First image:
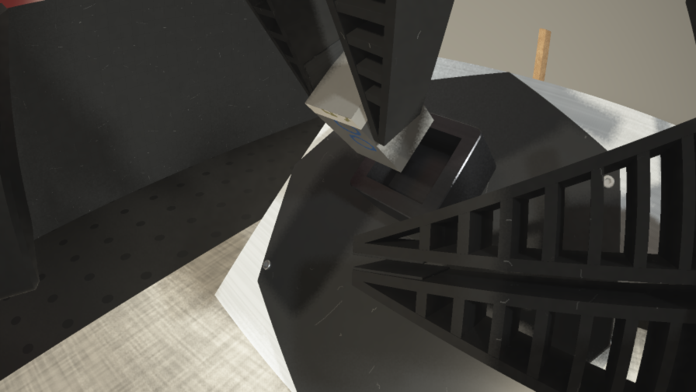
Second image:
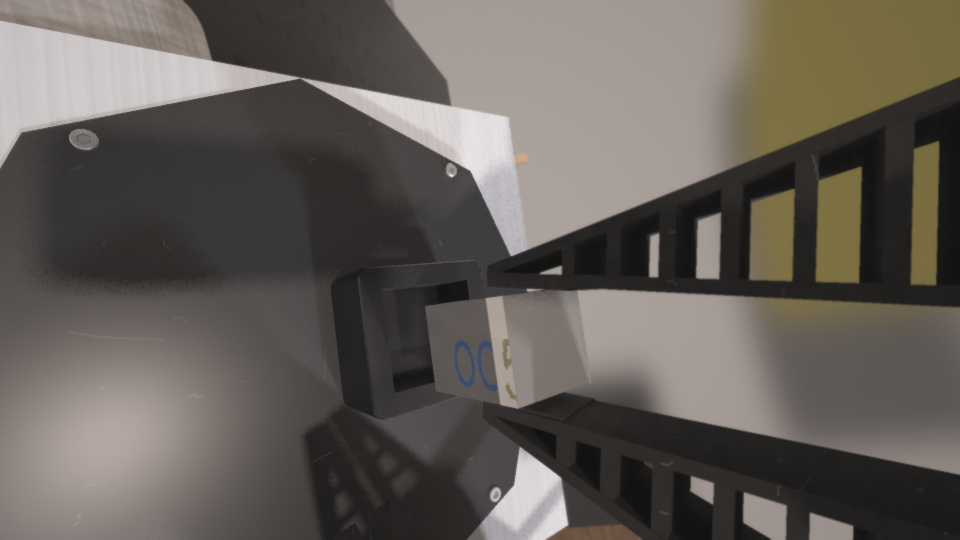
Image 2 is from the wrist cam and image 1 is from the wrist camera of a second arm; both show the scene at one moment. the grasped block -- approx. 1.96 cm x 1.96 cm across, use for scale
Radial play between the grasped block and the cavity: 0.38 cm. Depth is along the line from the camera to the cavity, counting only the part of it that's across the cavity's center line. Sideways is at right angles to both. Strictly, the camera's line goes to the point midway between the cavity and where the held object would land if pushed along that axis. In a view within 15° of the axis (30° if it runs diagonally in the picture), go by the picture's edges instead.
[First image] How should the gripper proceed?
It's lined up and straight, so slide it straight in.
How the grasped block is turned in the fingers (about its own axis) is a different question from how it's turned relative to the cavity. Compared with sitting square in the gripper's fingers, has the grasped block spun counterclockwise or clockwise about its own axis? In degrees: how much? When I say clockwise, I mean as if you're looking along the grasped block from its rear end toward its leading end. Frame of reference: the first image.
counterclockwise, 6°
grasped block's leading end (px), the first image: (394, 136)
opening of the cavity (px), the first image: (412, 157)
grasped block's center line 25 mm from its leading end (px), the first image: (354, 89)
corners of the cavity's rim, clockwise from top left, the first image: (403, 118), (461, 138), (421, 204), (366, 176)
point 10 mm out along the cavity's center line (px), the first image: (400, 143)
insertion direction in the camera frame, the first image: [0.52, 0.40, 0.75]
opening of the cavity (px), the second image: (433, 332)
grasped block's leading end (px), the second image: (465, 340)
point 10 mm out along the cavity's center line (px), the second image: (452, 331)
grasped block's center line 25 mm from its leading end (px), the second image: (535, 341)
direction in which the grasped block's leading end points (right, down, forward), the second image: [-0.58, 0.13, 0.80]
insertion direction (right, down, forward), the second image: [-0.58, 0.13, 0.80]
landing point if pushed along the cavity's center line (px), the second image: (431, 340)
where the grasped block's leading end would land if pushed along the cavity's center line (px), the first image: (415, 162)
